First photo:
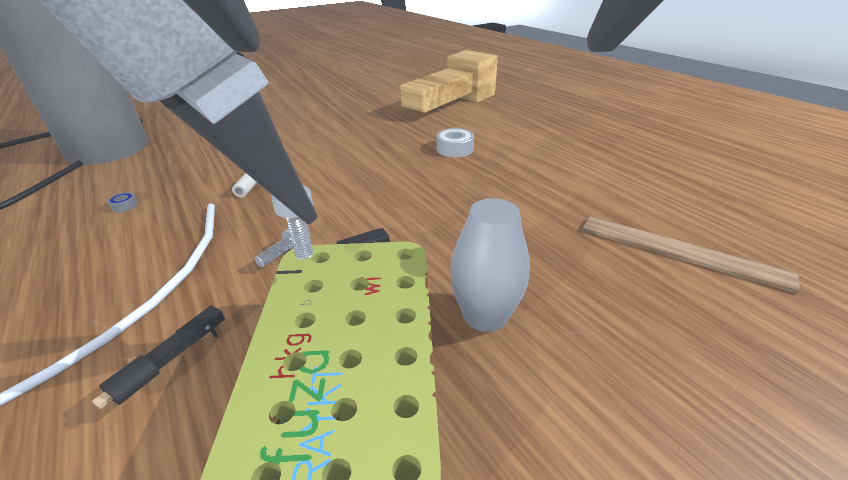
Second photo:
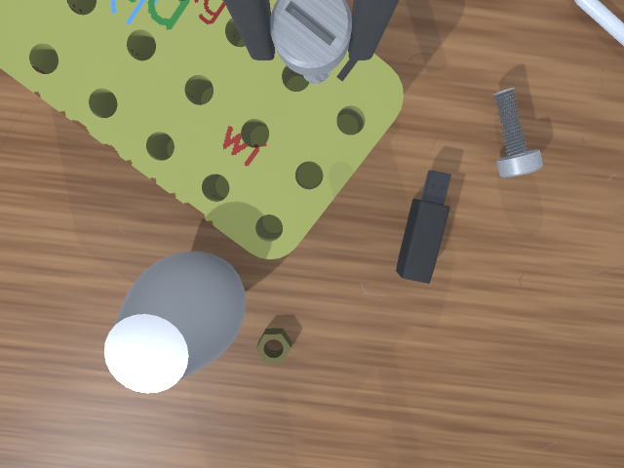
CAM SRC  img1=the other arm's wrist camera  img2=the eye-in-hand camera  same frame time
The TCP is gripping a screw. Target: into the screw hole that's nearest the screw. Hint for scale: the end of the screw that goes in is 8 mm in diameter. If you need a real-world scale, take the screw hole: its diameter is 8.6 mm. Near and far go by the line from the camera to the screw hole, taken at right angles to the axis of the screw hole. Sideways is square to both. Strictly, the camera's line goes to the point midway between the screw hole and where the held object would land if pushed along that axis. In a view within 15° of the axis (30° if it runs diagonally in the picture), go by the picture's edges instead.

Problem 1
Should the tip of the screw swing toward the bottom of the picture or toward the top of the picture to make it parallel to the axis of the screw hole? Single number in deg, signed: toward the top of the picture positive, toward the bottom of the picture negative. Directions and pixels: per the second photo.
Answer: 0
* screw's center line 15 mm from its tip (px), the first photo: [298, 226]
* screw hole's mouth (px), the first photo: [313, 286]

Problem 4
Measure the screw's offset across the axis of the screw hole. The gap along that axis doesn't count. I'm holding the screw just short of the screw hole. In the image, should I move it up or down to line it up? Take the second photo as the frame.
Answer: up

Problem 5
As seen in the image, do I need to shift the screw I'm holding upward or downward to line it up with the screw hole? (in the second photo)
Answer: upward
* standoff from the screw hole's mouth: 14.3 mm
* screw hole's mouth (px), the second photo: [296, 76]
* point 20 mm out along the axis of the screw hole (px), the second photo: [293, 57]
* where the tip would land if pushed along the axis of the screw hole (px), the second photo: [315, 81]
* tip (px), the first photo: [304, 254]

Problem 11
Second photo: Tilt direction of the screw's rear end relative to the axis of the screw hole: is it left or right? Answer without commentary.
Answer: left

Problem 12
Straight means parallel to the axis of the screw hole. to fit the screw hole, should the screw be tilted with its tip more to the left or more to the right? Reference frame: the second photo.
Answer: left
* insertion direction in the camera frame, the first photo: [0.02, 0.81, 0.59]
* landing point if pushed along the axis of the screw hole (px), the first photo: [310, 278]
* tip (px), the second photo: [316, 68]
